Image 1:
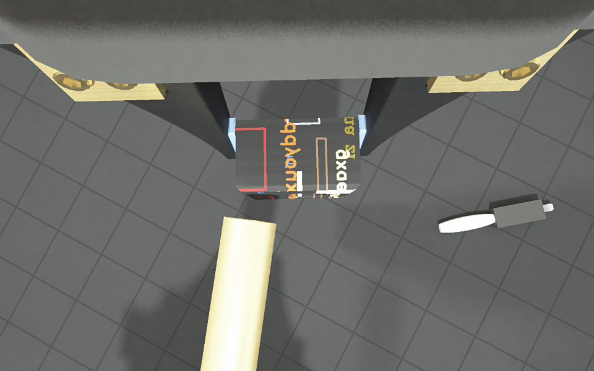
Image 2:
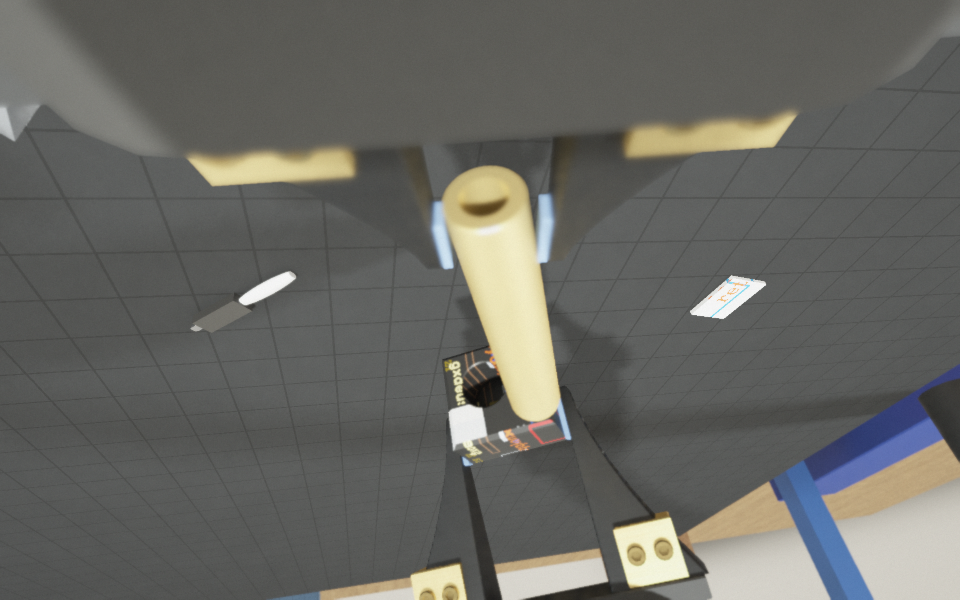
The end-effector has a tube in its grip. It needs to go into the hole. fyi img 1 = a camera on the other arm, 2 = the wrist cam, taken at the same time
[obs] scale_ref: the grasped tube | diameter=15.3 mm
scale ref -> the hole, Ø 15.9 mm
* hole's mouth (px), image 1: (308, 195)
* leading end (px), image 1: (250, 220)
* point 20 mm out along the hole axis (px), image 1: (310, 257)
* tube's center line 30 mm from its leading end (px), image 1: (235, 325)
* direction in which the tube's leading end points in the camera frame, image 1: [0.13, -0.99, 0.09]
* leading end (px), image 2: (534, 397)
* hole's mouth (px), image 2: (483, 384)
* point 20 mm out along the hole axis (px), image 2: (462, 361)
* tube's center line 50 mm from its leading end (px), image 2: (514, 317)
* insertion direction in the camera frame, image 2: [0.32, 0.46, 0.83]
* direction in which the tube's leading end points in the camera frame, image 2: [0.18, 0.52, 0.84]
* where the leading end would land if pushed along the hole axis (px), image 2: (540, 405)
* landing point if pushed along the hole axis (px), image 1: (250, 193)

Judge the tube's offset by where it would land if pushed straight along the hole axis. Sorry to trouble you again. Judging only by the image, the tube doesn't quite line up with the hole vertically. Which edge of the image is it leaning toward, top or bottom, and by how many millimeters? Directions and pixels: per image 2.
Bottom, 9.5 mm

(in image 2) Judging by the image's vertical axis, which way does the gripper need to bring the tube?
Up

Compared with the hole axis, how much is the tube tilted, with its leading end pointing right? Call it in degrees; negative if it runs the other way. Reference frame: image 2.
-9

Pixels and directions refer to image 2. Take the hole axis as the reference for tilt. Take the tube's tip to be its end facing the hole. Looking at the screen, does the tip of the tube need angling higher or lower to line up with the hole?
Higher

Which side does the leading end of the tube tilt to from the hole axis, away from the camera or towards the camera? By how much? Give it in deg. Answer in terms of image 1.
towards, 1 degree
